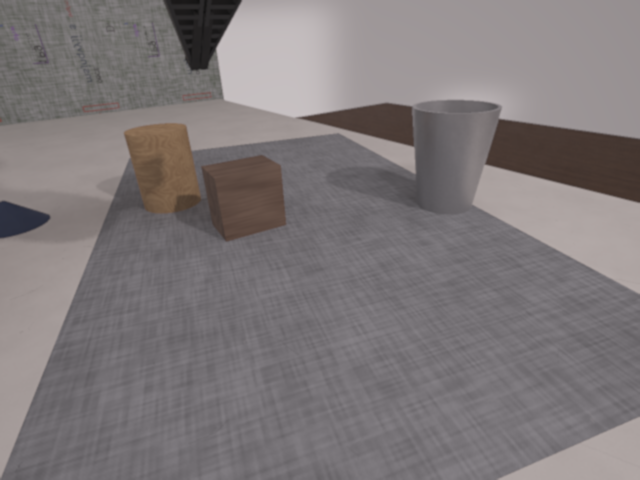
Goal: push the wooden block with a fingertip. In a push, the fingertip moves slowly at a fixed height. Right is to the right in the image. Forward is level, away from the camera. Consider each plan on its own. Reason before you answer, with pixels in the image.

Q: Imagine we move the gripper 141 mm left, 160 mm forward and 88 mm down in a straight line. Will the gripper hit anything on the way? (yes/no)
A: Path of the gripper's tip: [196, 64] to [122, 155]
Height above the table: 146 mm to 58 mm
After 198 mm, a finger hits the cylinder at [132, 141].
Answer: yes

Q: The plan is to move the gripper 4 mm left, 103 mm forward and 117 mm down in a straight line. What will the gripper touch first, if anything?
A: Path of the gripper's tip: [196, 64] to [249, 197]
Height above the table: 146 mm to 29 mm
After 120 mm, a finger hits the wooden block at [245, 172].
Answer: The wooden block

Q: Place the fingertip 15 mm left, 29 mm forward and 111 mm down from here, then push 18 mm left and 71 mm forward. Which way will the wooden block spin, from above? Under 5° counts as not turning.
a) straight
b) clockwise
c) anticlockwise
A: Center of mass: [245, 196]
Path: [217, 226] to [217, 193]
Looking along the push, its line passes 24 mm left of the center of mass.
Pushing on the left turns it clockwise.
Answer: b

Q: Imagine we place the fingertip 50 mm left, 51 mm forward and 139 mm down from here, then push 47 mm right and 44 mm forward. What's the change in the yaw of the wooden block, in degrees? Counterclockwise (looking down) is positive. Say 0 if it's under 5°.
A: Center of mass: [245, 196]
Path: [187, 246] to [251, 221]
Looking along the push, its line passes 9 mm right of the center of mass.
Pushing on the right turns it counterclockwise.
Answer: 31
